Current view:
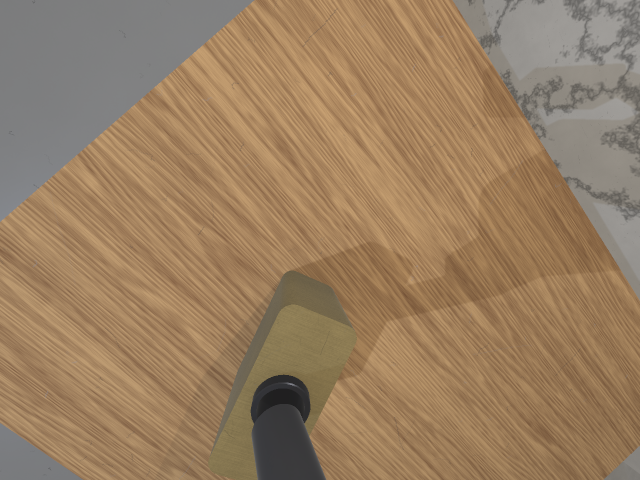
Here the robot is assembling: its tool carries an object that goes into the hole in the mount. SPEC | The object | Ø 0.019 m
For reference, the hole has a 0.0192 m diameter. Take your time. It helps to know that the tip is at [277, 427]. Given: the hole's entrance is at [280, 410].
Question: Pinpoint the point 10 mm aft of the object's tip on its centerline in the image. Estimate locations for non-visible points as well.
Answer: [283, 450]

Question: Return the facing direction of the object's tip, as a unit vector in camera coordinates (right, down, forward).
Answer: [-0.38, -0.12, 0.92]

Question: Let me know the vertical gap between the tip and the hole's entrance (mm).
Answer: 6.5

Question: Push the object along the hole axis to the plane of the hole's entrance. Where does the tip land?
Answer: [278, 414]

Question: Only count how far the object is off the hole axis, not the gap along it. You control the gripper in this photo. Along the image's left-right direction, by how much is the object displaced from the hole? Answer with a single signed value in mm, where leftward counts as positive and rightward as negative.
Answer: +1.0 mm

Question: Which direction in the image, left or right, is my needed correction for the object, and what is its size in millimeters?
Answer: Right, 1.0 mm

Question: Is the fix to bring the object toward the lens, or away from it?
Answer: Toward the lens, 1.6 mm.

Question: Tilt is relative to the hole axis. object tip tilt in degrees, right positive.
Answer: -14

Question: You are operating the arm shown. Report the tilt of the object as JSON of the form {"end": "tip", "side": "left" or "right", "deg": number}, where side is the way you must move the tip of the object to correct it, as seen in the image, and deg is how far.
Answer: {"end": "tip", "side": "right", "deg": 14}
